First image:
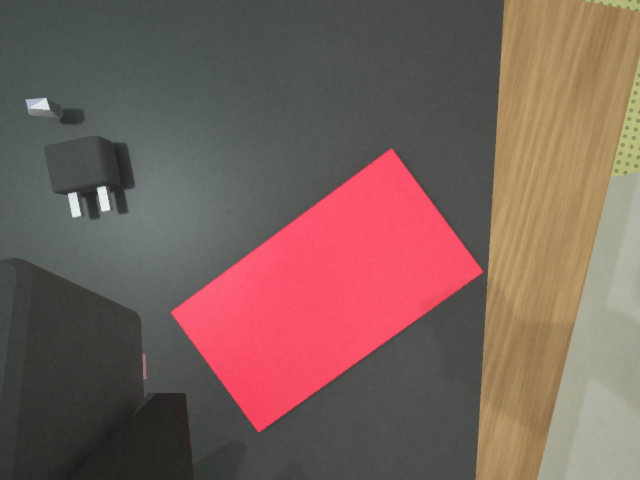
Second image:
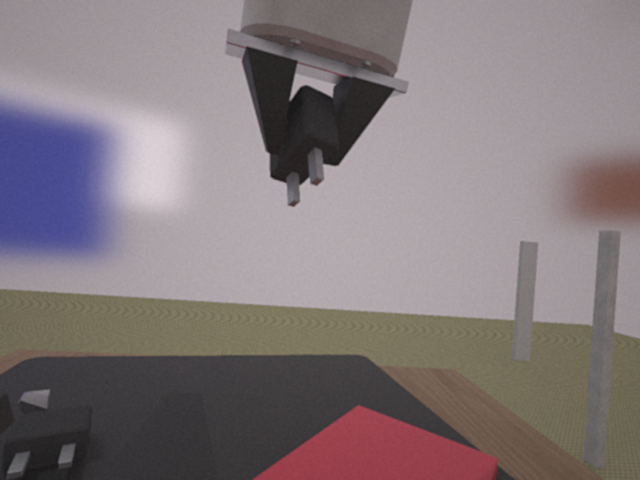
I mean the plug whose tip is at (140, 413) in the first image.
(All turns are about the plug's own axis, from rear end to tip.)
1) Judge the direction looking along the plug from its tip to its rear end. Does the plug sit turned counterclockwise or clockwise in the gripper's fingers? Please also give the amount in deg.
14° clockwise

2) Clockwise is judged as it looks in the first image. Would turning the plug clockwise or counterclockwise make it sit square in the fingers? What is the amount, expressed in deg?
14° clockwise

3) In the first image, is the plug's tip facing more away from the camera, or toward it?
Away

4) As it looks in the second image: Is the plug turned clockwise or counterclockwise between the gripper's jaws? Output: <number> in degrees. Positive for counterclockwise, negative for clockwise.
-14
